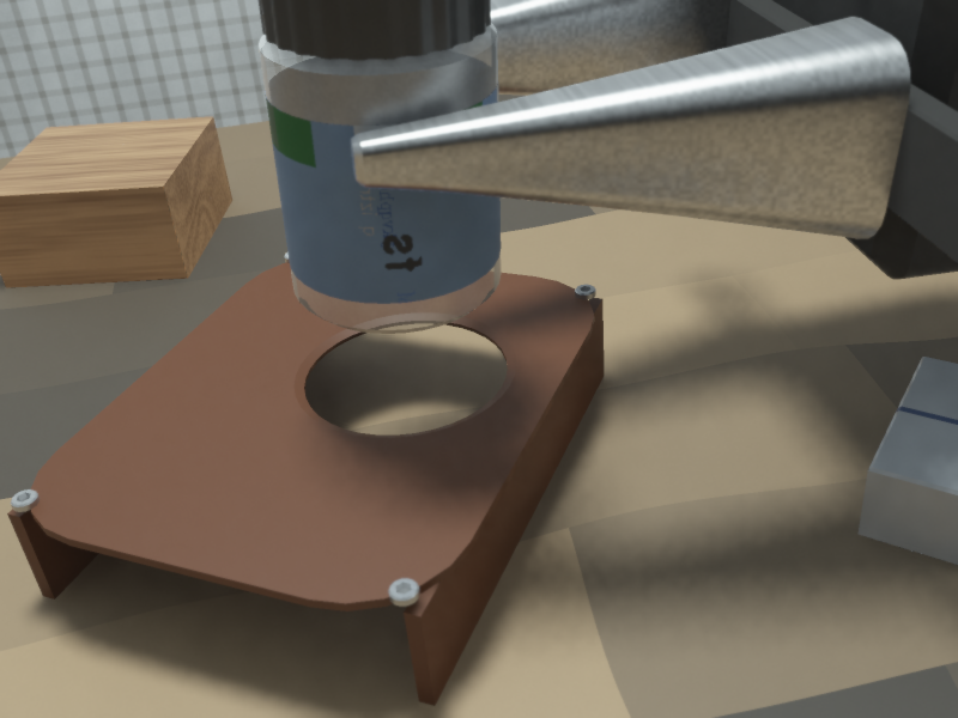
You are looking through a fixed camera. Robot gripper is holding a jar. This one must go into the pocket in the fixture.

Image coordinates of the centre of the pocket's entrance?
(405, 369)
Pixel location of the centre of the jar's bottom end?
(398, 283)
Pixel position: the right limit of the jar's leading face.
(489, 275)
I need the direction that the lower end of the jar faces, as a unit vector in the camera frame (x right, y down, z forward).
[0.02, 0.83, 0.56]
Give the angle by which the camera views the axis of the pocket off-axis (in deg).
57
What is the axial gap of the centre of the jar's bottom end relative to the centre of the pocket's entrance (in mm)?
23.9
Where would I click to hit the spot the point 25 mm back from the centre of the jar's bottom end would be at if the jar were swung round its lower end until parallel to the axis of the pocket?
(380, 163)
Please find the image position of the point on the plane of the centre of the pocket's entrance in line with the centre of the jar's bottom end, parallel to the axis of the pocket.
(412, 385)
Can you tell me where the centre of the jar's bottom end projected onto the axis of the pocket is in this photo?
(390, 269)
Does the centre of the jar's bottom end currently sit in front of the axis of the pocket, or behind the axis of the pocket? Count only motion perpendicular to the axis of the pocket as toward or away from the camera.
In front
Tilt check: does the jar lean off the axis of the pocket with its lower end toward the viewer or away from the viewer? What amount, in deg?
1 degree away
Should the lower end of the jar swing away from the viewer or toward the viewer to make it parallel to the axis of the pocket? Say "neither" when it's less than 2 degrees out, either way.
neither
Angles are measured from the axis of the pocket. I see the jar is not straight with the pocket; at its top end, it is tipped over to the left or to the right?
It is tipped to the right.
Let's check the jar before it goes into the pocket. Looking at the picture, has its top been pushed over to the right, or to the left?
Right
